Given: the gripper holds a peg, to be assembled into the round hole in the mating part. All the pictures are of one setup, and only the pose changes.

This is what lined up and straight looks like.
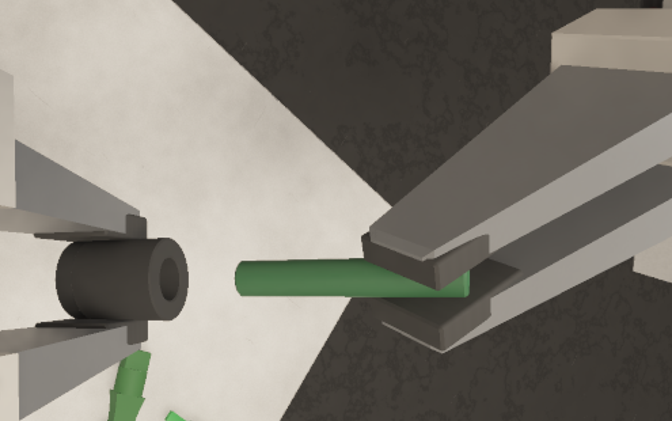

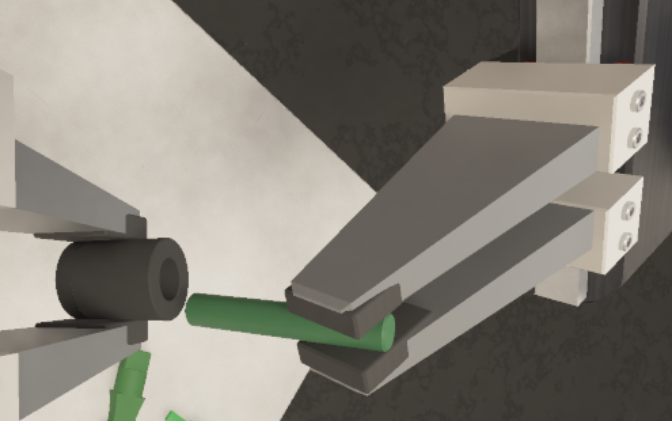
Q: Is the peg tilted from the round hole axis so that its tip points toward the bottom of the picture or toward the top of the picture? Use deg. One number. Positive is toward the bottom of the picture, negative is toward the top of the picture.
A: -5

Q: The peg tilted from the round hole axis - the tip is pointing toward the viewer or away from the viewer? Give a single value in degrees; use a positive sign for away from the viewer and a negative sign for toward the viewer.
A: 6

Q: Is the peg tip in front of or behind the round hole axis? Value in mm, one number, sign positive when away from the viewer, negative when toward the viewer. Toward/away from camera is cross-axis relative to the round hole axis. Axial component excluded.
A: 4

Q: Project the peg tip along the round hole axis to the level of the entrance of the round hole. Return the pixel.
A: (179, 308)

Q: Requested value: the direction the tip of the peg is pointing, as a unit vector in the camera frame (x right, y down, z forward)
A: [-0.84, -0.09, 0.53]

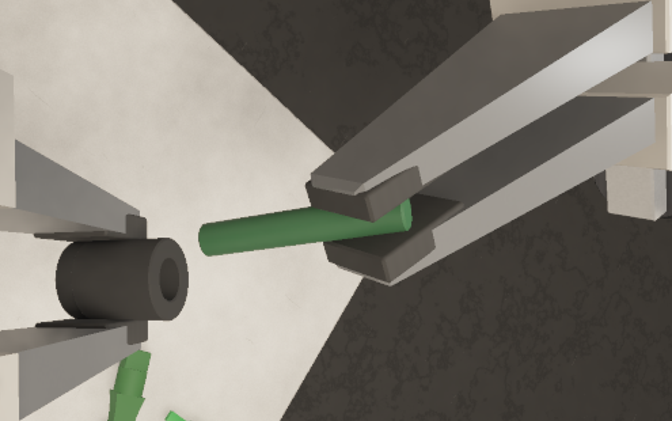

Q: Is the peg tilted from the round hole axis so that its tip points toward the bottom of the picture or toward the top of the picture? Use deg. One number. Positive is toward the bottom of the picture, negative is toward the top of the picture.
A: 5

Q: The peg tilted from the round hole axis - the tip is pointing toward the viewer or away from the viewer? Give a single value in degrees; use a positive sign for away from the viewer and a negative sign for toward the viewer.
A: 4

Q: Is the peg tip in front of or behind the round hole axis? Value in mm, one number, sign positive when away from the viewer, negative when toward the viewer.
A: 5

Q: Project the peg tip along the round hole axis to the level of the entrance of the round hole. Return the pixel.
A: (181, 241)

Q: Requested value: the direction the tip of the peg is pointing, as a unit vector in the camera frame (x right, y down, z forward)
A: [-0.86, 0.08, 0.50]

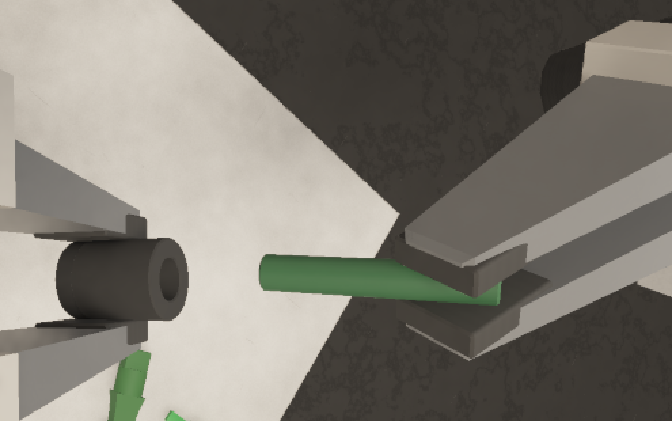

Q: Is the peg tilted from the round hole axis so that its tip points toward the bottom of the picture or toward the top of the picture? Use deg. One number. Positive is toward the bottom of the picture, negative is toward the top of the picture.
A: -4

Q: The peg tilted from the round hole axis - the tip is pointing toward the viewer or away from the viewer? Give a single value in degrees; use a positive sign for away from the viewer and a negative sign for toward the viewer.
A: -3

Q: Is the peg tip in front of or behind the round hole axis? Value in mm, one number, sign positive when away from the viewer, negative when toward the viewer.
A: -1

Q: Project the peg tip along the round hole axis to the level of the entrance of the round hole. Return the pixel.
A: (169, 273)

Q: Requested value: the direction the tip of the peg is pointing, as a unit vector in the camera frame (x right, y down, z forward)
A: [-0.91, -0.07, 0.40]

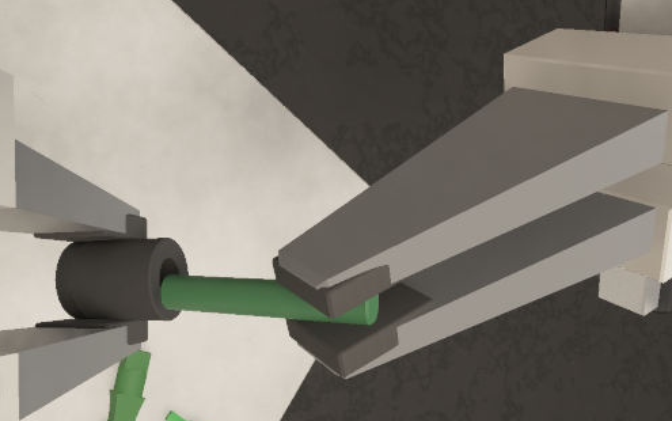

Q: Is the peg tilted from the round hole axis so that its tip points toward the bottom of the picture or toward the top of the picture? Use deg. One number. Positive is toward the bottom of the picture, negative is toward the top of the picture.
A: -3

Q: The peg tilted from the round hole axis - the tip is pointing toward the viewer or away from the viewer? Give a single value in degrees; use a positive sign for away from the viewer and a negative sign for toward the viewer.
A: 4

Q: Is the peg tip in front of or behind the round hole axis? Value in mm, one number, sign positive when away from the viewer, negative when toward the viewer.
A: -4

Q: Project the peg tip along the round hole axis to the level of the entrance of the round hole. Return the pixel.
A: (162, 291)

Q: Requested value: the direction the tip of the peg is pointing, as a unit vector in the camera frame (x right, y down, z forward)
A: [-0.86, -0.06, 0.51]
